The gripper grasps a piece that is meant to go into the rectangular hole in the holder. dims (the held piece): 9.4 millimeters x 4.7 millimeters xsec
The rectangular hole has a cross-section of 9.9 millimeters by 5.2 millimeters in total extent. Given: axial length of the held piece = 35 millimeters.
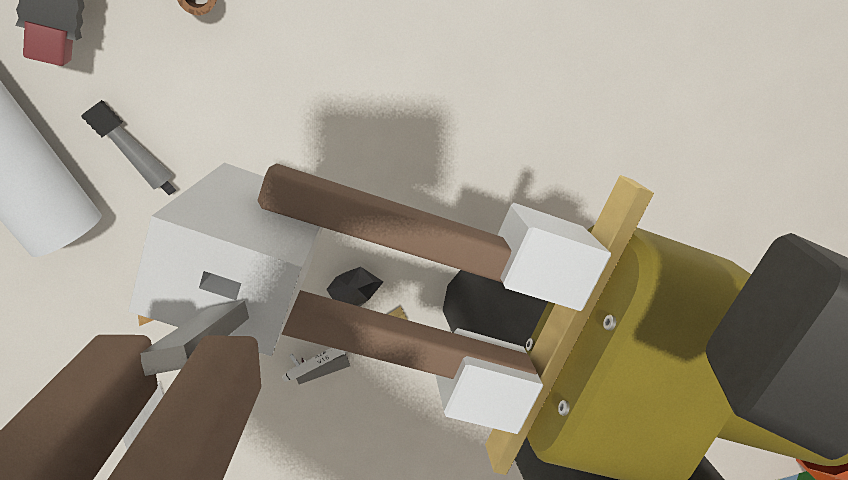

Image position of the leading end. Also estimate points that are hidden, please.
[229, 312]

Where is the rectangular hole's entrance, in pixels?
[220, 285]

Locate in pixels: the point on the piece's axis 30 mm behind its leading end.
[175, 352]

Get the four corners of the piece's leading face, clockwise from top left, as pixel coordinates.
[209, 307], [244, 300], [249, 318], [214, 324]

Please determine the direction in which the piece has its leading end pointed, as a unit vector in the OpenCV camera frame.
[0.06, -0.15, 0.99]

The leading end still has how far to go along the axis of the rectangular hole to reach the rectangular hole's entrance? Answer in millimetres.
3.3 mm

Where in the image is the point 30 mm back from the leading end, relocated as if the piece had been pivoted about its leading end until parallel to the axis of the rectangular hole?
[188, 377]

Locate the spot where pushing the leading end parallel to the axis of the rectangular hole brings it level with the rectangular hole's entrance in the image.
[233, 306]

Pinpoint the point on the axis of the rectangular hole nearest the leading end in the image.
[216, 291]

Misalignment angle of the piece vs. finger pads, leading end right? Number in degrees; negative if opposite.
4

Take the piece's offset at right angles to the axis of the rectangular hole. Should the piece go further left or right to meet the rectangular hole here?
left

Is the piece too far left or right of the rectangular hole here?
right

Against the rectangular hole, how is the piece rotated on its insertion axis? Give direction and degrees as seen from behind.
Anticlockwise 33°

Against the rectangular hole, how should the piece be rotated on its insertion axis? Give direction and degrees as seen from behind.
Clockwise 33°

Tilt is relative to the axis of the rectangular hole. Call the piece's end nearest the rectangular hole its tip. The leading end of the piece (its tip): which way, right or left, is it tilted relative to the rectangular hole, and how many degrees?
Right, 4°

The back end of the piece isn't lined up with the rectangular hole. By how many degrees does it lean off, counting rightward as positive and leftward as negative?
-4°

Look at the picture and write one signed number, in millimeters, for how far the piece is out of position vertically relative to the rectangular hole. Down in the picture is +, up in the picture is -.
+6.0 mm

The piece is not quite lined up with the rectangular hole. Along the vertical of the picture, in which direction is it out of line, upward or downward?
Downward

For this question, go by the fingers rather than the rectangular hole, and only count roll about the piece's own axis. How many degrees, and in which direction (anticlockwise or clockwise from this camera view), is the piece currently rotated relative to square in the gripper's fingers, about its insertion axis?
13°, anticlockwise

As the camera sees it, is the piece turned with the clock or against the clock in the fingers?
against

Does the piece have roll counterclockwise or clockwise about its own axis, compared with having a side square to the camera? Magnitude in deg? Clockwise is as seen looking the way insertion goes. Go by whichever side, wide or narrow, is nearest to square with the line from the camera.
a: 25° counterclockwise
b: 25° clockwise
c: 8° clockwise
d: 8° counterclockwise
b

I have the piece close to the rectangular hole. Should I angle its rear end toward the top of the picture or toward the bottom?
Bottom

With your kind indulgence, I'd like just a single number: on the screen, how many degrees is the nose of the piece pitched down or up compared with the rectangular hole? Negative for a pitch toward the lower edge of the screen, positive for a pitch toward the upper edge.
-11°
